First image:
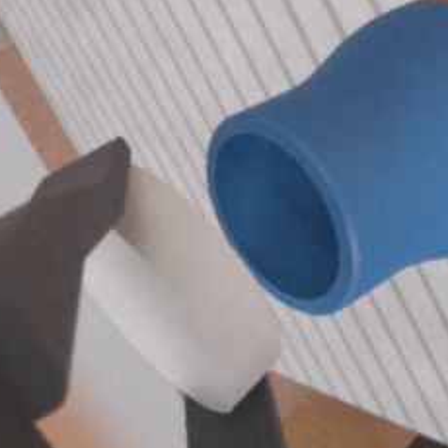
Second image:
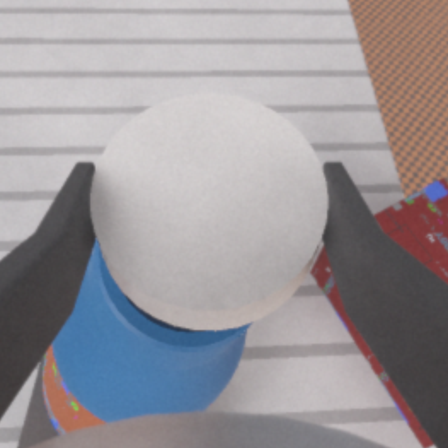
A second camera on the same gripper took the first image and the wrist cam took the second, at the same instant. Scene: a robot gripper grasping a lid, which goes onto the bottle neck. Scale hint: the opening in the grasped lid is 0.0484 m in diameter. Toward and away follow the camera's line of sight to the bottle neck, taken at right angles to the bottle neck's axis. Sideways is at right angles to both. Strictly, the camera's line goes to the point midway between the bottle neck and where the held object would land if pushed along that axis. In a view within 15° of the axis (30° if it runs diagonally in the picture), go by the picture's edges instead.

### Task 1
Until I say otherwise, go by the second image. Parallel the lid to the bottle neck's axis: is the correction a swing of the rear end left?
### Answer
No

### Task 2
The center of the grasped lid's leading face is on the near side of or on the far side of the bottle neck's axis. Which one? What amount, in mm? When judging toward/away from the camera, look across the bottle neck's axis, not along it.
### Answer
Far side, 0.2 mm

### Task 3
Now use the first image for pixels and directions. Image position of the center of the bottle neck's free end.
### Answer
[271, 217]

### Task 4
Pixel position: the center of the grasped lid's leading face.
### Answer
[183, 263]

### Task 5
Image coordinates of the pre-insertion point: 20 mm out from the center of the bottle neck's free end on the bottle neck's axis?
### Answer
[197, 257]

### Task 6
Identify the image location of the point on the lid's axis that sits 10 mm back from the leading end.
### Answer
[146, 296]

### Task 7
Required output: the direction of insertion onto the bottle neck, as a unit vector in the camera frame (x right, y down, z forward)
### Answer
[0.82, -0.34, 0.46]

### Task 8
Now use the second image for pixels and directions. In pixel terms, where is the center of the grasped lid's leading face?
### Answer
[209, 215]

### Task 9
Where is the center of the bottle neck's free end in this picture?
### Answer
[186, 254]

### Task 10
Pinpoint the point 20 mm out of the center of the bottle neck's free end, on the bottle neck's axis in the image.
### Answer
[204, 222]

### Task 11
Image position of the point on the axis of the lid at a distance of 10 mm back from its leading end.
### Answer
[209, 195]

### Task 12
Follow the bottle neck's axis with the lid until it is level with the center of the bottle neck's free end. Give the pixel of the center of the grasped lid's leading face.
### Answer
[187, 253]

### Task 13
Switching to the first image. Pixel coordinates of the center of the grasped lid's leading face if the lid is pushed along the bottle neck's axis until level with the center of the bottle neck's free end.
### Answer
[270, 216]

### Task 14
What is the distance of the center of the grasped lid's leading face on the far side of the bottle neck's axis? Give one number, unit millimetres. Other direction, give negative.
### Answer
0.0

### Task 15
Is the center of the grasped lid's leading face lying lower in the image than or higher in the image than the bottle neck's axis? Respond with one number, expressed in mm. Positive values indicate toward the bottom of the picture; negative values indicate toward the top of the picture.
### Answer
-0.3
